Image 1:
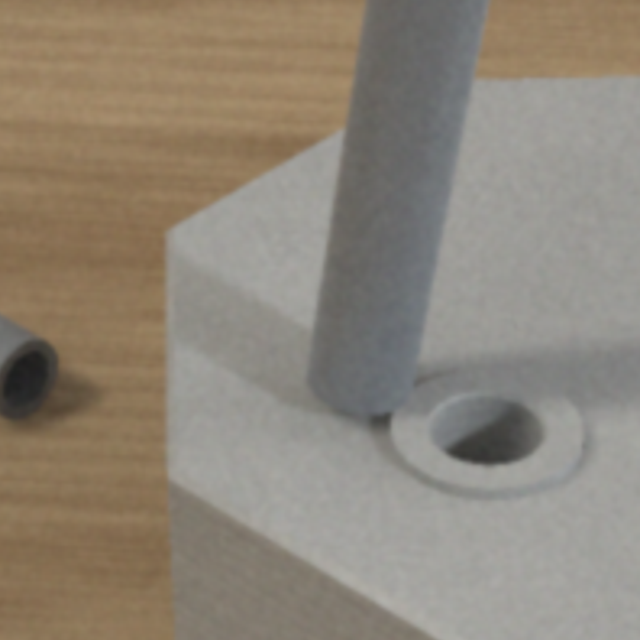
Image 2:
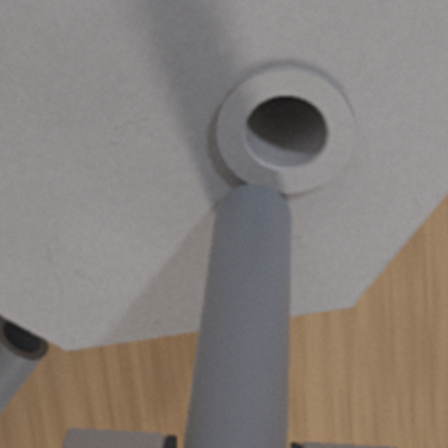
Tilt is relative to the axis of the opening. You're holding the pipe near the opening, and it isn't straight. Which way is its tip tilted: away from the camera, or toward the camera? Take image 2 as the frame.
away

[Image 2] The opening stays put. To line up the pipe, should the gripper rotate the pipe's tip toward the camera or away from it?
Rotate the tip 7.5° toward the camera.

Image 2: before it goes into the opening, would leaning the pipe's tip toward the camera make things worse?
no

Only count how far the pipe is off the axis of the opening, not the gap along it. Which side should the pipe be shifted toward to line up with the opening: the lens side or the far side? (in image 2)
the lens side

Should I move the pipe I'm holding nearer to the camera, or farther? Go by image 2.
I should move it nearer.

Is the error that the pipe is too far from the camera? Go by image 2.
Yes

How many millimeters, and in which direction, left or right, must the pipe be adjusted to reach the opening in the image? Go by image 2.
3.6 mm, right

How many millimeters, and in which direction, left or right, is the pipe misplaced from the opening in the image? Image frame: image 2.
3.6 mm, left

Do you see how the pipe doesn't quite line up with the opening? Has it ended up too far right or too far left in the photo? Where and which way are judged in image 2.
It's ended up too far left.
